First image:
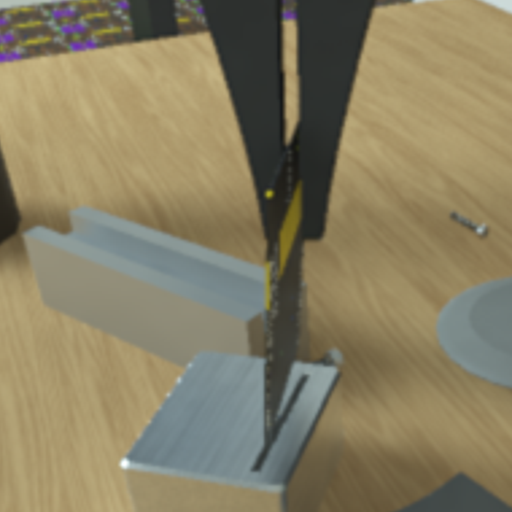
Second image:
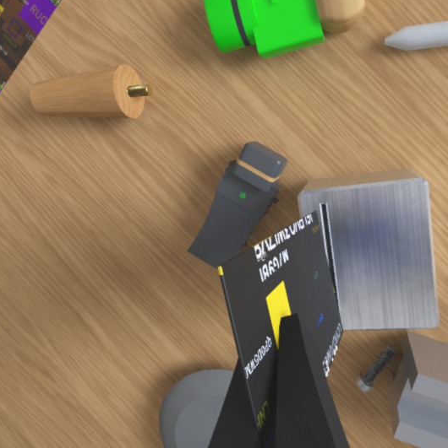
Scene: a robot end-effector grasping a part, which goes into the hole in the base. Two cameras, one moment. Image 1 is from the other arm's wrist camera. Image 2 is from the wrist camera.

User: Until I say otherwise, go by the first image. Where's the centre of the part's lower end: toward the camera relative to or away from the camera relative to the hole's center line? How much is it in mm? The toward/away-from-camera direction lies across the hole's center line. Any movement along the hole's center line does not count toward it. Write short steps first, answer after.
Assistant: The first image: tip at (282, 395), hole at (283, 418)
The second image: tip at (329, 271), hole at (330, 263)
Let g be the gap along the axis, d the offset away from the first image's camera, and s the offset to the right in the first image
s ≈ 0.4 mm
In the first image it looks 7.4 mm out along the axis: 0.81 g + 0.59 d = 7.4
In the second image it looks -0.2 mm across the axis (right is positive): 0.58 d - 0.81 s = -0.2
Solving: g = 9.0 mm, d = 0.2 mm
Final answer: away, 0.2 mm
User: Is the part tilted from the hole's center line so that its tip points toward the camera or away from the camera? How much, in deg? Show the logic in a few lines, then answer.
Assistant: Tip at (282, 395)
50 mm back along its center line: (287, 263)
If it were straight, that would be at (270, 251)
The difference has a component of 11.3 px toward the camera
At about 1.62 px/mm, that's 11.3 / 1.62 = 7.0 mm
Its back end leans asin(7.0 / 50) = 8° that way, so its tip points away from the camera
Final answer: away, 8°
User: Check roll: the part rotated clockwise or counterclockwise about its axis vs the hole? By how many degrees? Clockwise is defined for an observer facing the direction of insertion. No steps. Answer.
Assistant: counterclockwise, 6°
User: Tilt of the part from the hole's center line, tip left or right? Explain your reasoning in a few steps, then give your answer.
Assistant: Tip at (282, 395)
50 mm back along its center line: (287, 263)
If it were straight, that would be at (270, 251)
The difference has a component of 15.4 px right
At about 3.52 px/mm, that's 15.4 / 3.52 = 4.4 mm
Its back end leans asin(4.4 / 50) = 5° that way, so its tip points left
Final answer: left
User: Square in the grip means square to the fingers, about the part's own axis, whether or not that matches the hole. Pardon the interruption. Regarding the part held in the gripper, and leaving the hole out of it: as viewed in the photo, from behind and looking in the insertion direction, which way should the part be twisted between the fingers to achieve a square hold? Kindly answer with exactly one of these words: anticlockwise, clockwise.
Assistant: anticlockwise
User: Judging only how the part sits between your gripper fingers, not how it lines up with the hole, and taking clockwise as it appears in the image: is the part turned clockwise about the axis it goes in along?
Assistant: Yes
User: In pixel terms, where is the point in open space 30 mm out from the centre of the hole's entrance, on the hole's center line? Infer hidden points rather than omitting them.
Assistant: (276, 340)
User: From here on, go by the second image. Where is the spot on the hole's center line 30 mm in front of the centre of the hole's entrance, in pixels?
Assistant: (326, 291)
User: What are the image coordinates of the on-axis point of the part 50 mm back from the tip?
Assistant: (296, 319)
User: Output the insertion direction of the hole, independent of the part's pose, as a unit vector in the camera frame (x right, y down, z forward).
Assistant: [0.19, -0.18, 0.96]
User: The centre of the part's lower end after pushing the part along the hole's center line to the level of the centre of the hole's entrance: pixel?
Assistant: (330, 263)
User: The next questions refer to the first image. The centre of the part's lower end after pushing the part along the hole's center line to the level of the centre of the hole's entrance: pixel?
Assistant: (284, 417)
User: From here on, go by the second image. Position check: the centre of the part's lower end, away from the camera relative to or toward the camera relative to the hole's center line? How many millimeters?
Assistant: away, 0.4 mm
